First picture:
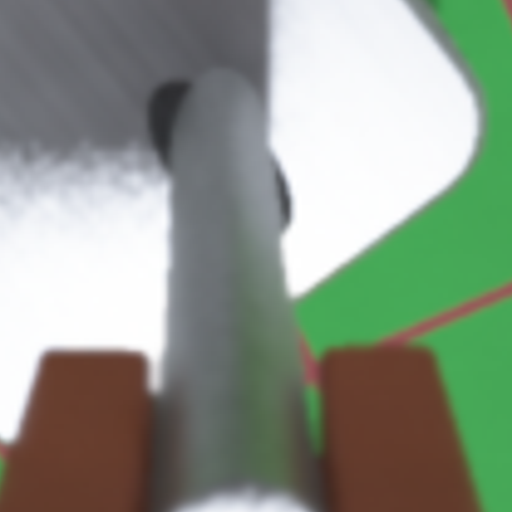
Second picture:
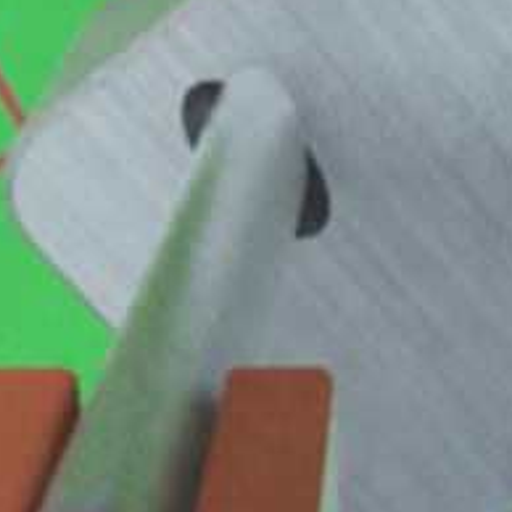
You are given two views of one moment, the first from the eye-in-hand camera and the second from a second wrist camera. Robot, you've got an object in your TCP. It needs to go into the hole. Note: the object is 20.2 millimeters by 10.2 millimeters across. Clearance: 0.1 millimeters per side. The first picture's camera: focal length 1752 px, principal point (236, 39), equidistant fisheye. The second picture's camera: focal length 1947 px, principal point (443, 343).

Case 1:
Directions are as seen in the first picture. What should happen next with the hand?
Turn the object 38 degrees counterclockwise, as seen from its back end. Then guide it straight in.
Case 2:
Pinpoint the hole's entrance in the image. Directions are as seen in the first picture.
(221, 163)
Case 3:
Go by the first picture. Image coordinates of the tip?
(221, 164)
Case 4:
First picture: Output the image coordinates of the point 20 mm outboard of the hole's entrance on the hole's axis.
(219, 220)
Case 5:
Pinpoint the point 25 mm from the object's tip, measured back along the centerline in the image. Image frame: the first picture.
(224, 243)
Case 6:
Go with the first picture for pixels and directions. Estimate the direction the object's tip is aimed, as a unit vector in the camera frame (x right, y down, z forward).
[-0.02, -0.21, 0.98]
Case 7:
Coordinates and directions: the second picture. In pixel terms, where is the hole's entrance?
(256, 160)
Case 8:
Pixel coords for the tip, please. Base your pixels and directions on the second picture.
(256, 162)
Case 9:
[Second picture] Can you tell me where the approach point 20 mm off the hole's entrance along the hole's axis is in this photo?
(238, 233)
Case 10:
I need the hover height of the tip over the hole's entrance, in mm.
0.4 mm
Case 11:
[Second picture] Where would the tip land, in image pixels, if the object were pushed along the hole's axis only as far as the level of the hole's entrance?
(257, 161)
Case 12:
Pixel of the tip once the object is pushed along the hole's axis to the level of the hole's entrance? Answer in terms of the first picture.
(221, 163)
